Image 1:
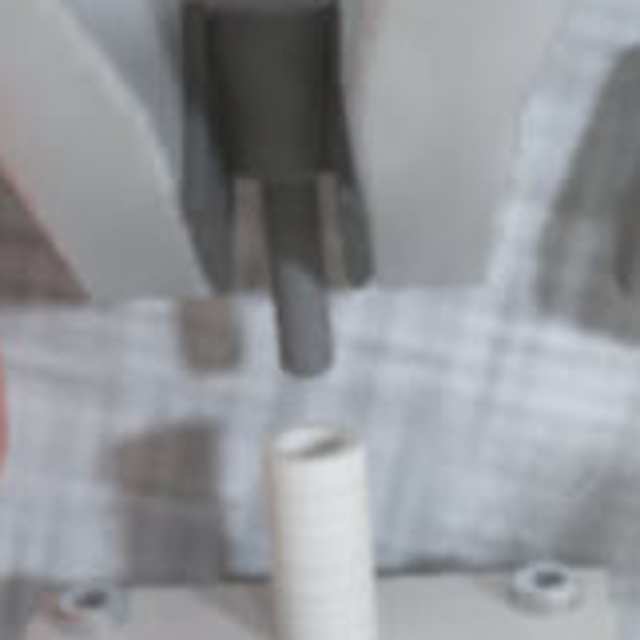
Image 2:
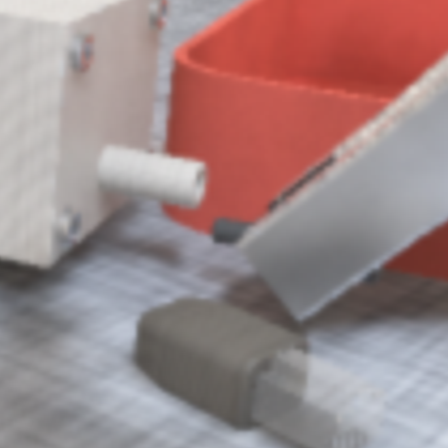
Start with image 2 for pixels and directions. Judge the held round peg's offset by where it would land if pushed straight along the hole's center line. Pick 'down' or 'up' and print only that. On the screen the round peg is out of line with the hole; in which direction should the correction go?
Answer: up
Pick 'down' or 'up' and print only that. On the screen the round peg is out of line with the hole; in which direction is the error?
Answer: down
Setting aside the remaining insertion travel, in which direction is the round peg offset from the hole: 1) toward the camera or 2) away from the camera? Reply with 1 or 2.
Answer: 2
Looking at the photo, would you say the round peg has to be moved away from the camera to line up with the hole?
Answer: No
